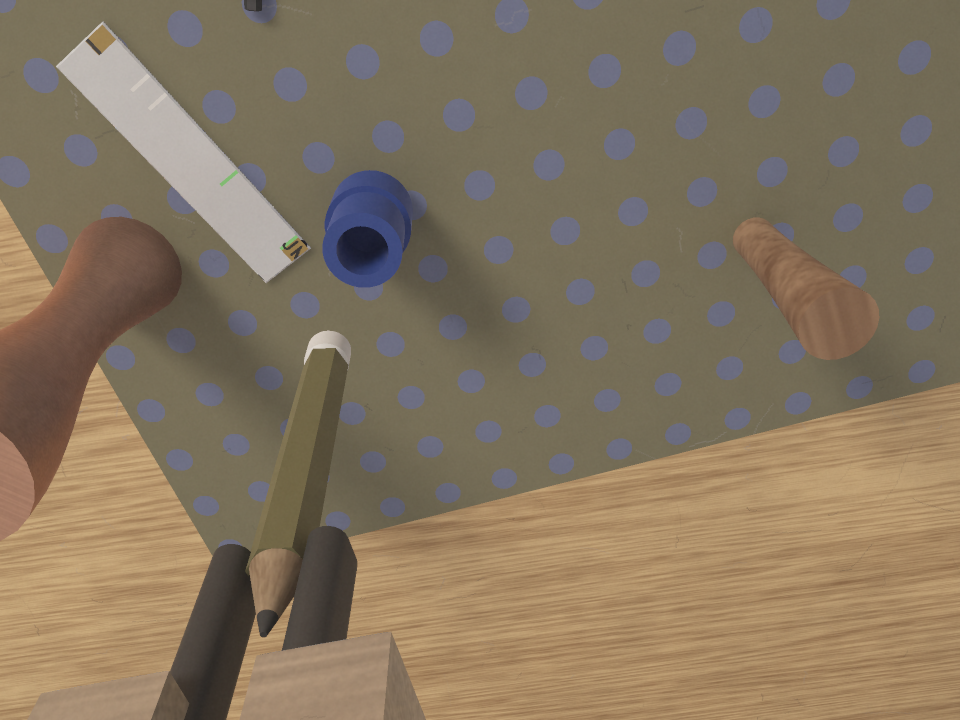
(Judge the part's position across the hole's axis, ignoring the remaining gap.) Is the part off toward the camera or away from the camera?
toward the camera

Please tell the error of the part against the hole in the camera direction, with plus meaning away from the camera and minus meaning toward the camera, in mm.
-3.1 mm

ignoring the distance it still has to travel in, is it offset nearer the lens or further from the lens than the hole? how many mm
nearer the lens, 3.1 mm

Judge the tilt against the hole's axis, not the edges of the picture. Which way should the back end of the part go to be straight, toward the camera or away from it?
Away from the camera, by 2.0°.

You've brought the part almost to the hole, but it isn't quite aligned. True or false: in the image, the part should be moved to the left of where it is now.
False

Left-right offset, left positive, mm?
2.0 mm
